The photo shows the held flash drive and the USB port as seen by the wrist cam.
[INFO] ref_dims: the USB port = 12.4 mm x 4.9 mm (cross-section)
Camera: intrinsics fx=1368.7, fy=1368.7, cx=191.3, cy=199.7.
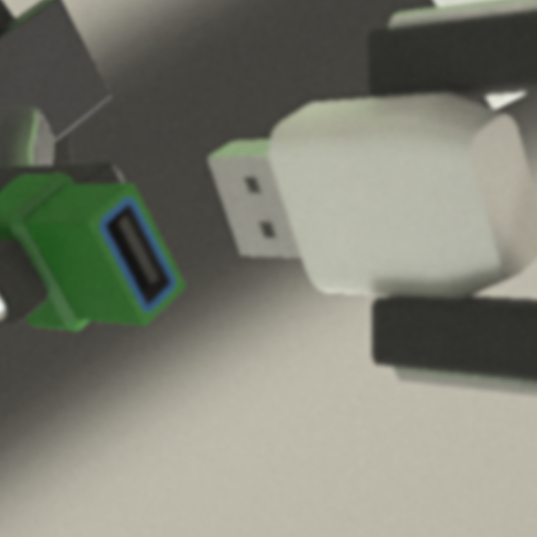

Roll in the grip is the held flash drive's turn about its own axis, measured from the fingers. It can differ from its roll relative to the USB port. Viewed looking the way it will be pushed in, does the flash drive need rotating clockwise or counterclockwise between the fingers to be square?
clockwise
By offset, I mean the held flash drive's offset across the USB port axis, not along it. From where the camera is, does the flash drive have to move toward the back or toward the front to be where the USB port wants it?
back
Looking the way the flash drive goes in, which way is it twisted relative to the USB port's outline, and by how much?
Clockwise, 9°
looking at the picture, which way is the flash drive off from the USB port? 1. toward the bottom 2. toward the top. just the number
2
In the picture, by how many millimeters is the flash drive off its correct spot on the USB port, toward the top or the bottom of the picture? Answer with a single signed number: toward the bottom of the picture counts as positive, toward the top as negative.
-6.7 mm
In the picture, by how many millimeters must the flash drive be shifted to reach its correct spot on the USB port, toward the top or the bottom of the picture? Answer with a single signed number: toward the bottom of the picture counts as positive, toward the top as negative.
+6.7 mm
